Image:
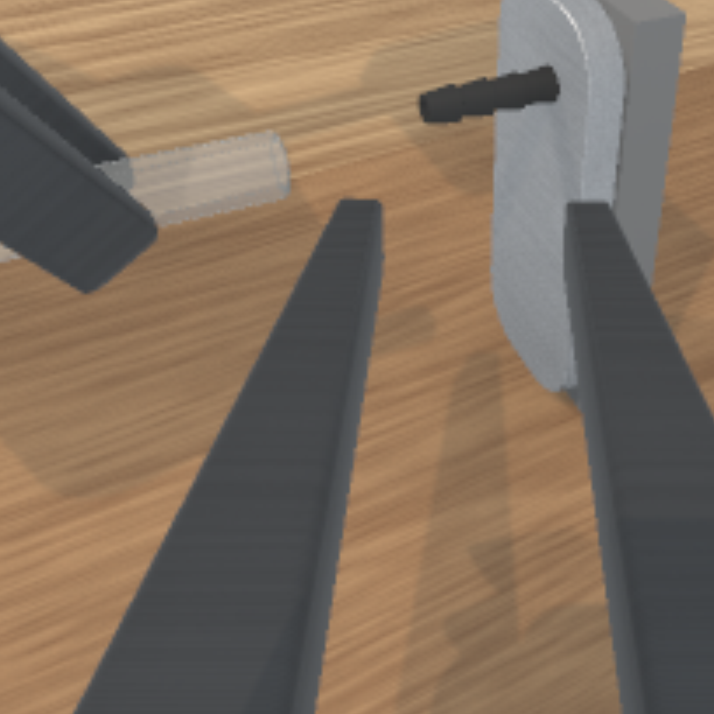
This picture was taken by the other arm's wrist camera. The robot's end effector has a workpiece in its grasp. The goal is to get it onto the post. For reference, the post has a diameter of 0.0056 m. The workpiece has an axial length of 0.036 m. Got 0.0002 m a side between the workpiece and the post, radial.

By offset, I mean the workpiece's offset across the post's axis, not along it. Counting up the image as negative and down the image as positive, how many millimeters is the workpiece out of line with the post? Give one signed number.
+3.3 mm
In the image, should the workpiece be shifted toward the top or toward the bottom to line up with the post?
Toward the top
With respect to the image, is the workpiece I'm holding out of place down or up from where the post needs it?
down
